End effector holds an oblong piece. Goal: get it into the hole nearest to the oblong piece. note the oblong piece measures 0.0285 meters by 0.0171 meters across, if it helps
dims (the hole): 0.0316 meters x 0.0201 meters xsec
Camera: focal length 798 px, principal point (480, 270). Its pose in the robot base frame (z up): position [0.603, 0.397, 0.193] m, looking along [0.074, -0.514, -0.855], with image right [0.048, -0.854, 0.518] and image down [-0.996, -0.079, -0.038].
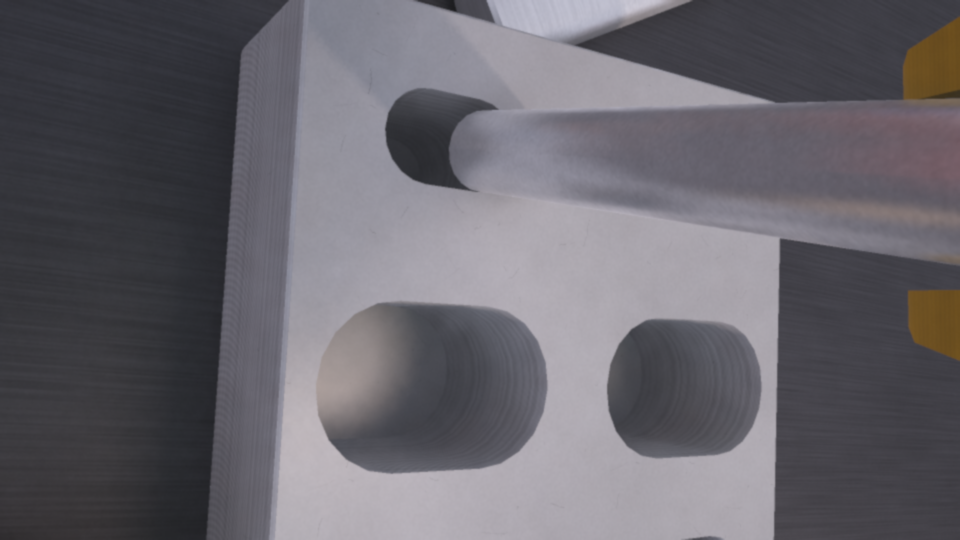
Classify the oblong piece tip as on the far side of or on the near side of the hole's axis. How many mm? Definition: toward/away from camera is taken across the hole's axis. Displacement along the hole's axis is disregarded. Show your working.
Tip at (505, 153), hole at (454, 140)
Gap along the axis ≈ 1.8 mm
Pushed straight in, it lands at (501, 154)
Its miss has a component of 40.5 px to the far side
Scale that way ≈ 3.94 px/mm
Offset = 40.5 / 3.94 = 10.3 mm
So: 10.3 mm to the far side

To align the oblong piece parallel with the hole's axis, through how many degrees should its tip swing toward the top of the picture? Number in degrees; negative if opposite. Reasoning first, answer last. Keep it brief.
Tip at (505, 153)
50 mm back along its center line: (664, 163)
If it were straight, that would be at (673, 103)
The difference has a component of 54.5 px toward the bottom of the picture
At about 6.2 px/mm, that's 54.5 / 6.2 = 8.8 mm
Its tail end leans asin(8.8 / 50) = 10° that way, so its tip points toward the top of the picture
So: -10

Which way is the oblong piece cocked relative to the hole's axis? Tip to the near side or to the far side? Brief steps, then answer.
Tip at (505, 153)
50 mm back along its center line: (664, 163)
If it were straight, that would be at (673, 103)
The difference has a component of 21.0 px to the near side
At about 4.48 px/mm, that's 21.0 / 4.48 = 4.7 mm
Its tail end leans asin(4.7 / 50) = 5° that way, so its tip points to the far side
So: far side

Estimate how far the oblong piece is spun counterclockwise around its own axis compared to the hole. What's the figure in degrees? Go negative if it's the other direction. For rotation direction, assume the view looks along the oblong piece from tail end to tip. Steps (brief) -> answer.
Across its tip, its midline runs from (502, 187) to (508, 119)
Matched to the hole, that would run from (500, 187) to (510, 119)
So it's rolled about 4° counterclockwise
So: 4

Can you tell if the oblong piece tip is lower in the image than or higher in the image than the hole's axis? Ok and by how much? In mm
5.9 mm lower

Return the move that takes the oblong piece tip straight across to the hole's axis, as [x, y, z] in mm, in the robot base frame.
[1.1, 11.8, 0.0]

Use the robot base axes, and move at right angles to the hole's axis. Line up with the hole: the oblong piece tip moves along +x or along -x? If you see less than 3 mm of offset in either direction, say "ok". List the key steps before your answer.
Move toward the bottom of the picture ≈ -5.9 mm, along [-0.91, -0.41, 0.00]
Move to the far side ≈ -10.3 mm, along [0.41, -0.91, 0.00]
x: -5.9 × -0.91 + -10.3 × 0.41 = 1.1 mm
So: ok

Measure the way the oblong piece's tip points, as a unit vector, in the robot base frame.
[0.20, -0.01, -0.98]

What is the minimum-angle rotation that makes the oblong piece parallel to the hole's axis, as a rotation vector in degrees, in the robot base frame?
[1, 11, 0]
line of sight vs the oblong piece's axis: 31°
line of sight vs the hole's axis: 31°
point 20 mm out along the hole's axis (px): (506, 122)
